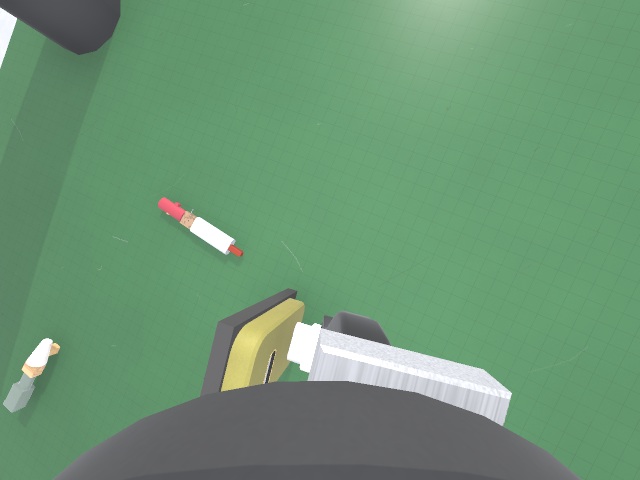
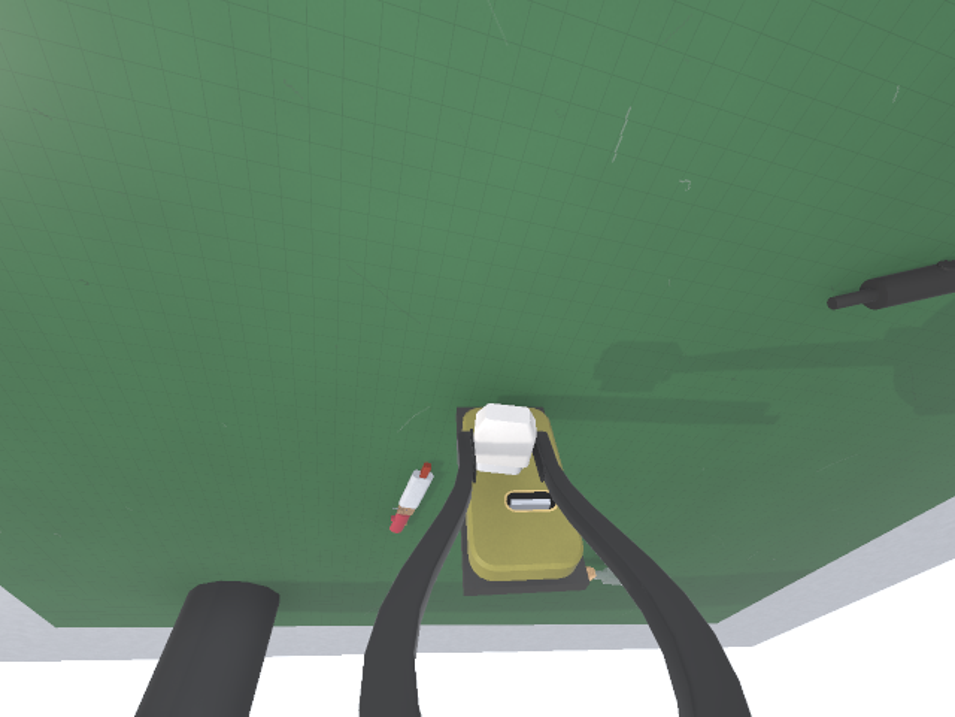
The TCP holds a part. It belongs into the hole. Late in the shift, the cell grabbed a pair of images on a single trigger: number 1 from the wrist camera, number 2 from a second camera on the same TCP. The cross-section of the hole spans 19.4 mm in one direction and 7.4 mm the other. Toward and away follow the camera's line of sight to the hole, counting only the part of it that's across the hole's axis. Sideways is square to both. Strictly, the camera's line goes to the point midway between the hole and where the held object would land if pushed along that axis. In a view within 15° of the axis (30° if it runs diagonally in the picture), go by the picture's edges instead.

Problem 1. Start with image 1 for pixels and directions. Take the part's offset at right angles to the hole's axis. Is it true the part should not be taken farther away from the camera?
Yes

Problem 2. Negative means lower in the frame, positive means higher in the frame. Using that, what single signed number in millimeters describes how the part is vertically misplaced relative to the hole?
+16.3 mm
